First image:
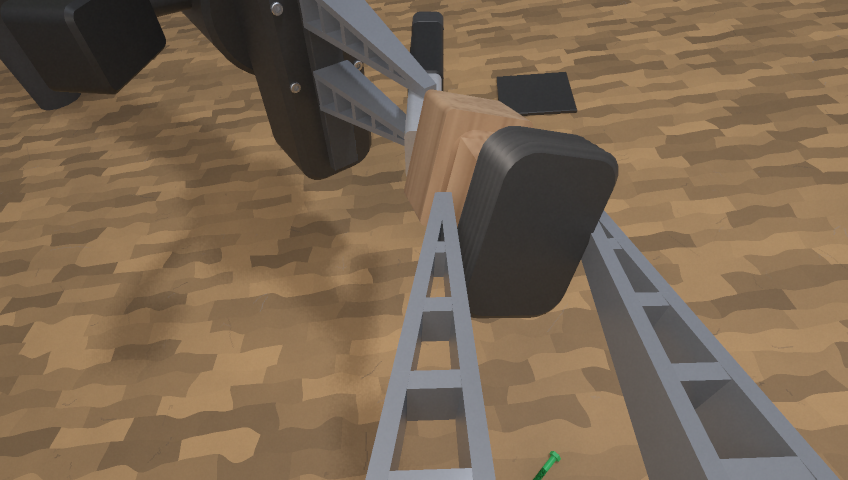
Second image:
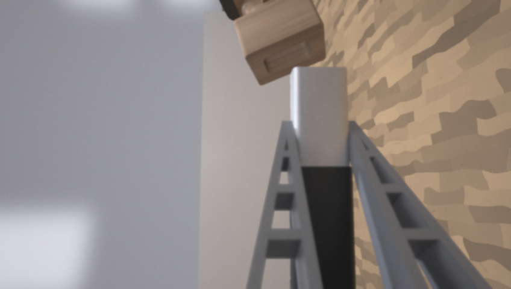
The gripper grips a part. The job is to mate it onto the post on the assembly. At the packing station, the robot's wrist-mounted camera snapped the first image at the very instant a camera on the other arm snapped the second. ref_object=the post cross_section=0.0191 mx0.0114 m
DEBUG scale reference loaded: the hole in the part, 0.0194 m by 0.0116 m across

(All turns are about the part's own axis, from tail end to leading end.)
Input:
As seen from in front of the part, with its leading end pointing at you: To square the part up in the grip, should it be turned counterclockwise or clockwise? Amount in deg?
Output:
clockwise, 12 deg

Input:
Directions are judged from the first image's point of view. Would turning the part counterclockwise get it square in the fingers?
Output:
yes

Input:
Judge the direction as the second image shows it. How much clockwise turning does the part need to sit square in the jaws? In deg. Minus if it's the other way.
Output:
12
